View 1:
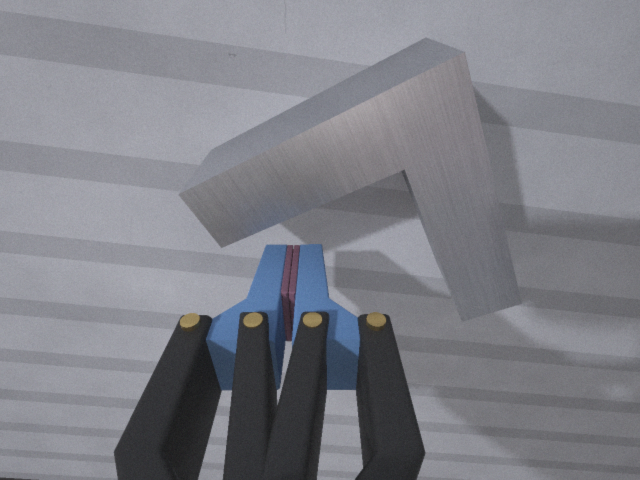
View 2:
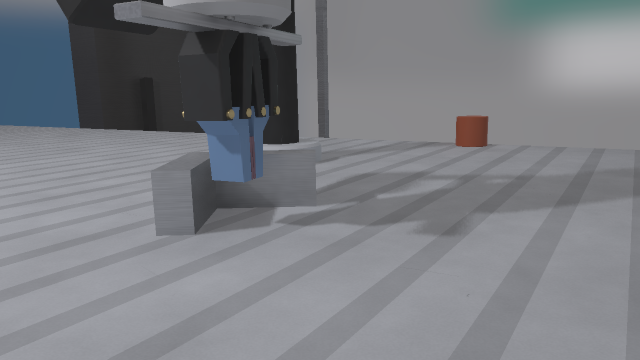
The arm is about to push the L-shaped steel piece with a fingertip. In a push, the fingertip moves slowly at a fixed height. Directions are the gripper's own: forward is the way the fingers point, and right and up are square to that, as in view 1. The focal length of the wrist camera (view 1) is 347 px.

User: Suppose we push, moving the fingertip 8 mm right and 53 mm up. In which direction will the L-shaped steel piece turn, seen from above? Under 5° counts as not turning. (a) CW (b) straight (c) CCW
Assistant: a

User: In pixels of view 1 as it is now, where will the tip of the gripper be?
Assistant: (314, 107)

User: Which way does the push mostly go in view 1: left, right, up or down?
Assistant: up

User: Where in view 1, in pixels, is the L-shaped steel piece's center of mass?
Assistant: (385, 178)

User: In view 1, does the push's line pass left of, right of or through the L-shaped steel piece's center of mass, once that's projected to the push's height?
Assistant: Left of it
